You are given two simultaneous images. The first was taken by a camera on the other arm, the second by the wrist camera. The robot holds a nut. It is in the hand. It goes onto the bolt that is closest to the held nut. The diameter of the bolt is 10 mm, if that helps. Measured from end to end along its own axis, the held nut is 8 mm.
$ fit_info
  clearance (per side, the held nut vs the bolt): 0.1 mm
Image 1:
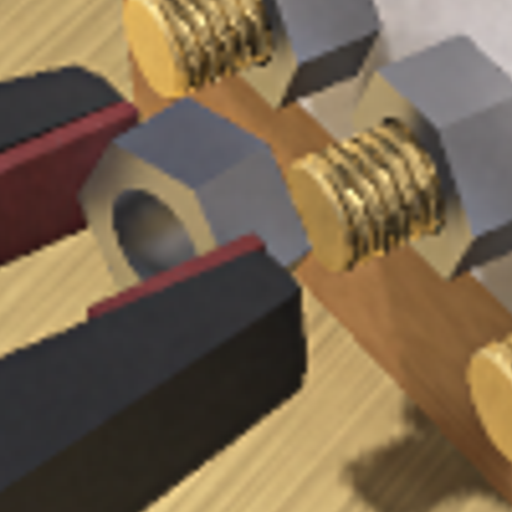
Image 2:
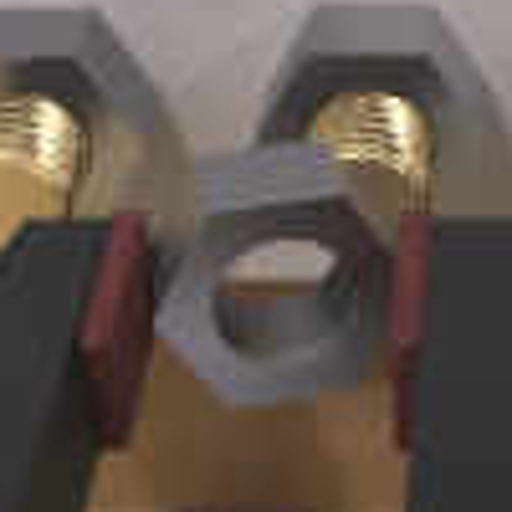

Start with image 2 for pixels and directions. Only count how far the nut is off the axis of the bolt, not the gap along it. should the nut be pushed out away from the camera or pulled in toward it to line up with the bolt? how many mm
pulled in toward the camera, 1.6 mm
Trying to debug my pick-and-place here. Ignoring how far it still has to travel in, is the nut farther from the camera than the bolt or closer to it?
Farther
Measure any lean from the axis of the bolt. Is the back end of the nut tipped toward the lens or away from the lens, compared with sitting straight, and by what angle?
Toward the lens, 6°
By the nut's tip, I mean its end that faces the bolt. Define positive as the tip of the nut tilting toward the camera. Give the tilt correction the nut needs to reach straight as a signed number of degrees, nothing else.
6
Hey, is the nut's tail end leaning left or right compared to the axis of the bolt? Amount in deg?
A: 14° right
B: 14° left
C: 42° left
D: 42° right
A
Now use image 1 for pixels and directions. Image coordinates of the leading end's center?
(232, 197)
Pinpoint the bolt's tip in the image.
(315, 218)
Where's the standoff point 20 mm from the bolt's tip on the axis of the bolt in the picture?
(95, 315)
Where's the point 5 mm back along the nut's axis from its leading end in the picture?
(188, 225)
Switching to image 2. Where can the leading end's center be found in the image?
(269, 242)
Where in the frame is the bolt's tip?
(361, 209)
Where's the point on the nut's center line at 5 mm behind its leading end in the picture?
(278, 278)
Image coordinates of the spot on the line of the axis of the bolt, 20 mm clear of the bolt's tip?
(336, 378)
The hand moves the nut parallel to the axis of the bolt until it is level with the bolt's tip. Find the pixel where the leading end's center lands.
(275, 212)
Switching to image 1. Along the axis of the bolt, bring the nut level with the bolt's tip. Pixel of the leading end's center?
(275, 179)
